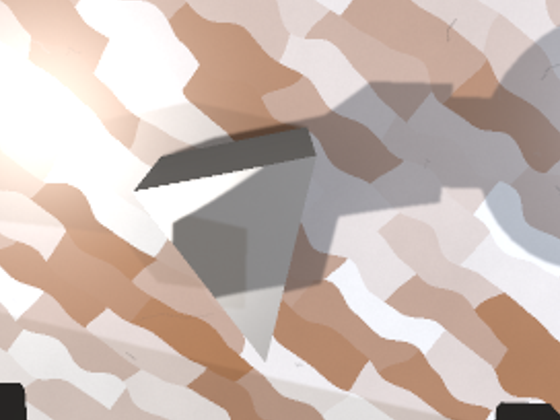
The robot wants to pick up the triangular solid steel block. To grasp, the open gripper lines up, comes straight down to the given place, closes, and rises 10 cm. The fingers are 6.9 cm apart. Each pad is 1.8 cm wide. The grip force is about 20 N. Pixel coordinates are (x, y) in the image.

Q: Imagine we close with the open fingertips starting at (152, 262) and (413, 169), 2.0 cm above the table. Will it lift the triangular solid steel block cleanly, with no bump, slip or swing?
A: Yes
